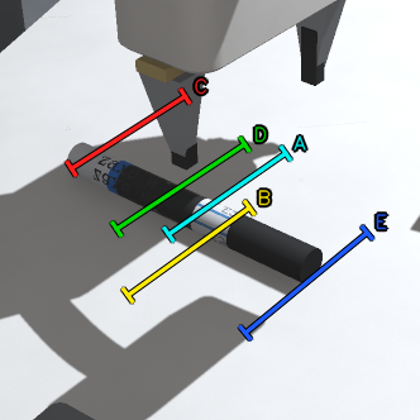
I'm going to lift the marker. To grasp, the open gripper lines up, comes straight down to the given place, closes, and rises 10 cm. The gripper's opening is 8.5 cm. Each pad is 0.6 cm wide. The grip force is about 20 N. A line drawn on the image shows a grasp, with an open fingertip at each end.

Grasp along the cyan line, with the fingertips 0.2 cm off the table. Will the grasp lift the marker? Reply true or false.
true
